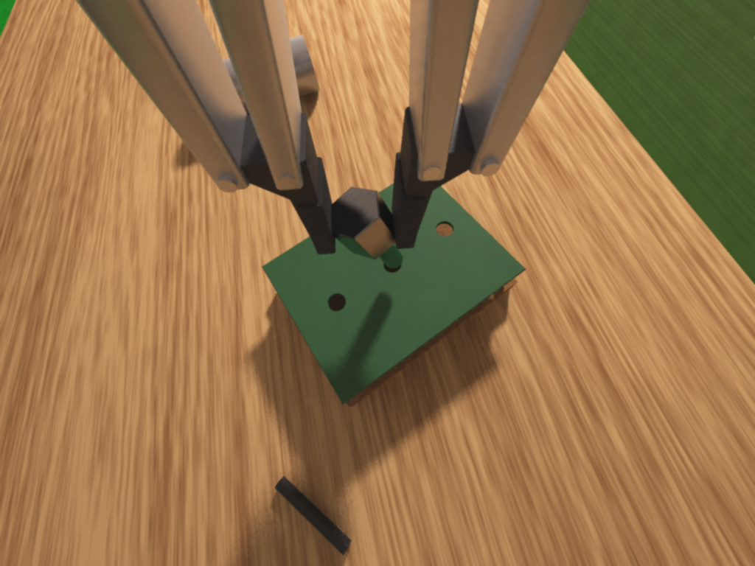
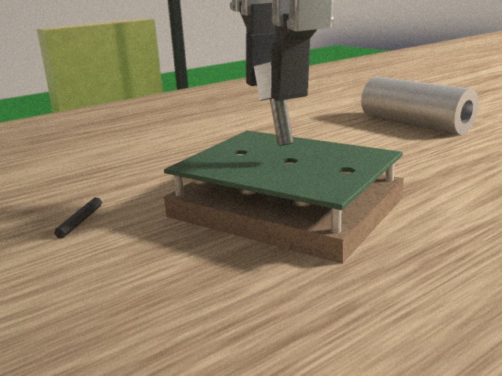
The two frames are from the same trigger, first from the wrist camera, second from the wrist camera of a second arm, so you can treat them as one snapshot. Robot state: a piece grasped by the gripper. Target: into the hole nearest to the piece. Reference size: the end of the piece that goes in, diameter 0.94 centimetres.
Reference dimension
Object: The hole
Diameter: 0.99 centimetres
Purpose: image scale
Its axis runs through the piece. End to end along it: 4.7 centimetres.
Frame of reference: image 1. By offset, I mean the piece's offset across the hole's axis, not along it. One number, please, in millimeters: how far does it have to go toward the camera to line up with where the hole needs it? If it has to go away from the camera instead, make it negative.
-3 mm
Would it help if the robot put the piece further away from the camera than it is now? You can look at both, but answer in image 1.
Yes
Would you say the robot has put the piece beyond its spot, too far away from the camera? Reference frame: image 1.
No
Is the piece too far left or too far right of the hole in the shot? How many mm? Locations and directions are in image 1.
Right, 1 mm
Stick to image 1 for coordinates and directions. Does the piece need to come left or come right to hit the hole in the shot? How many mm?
Left, 1 mm
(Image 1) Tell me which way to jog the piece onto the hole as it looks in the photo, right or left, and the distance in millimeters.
Left, 1 millimeter
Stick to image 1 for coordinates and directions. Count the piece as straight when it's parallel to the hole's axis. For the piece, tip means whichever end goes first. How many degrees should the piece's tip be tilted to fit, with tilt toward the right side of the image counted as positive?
-16°
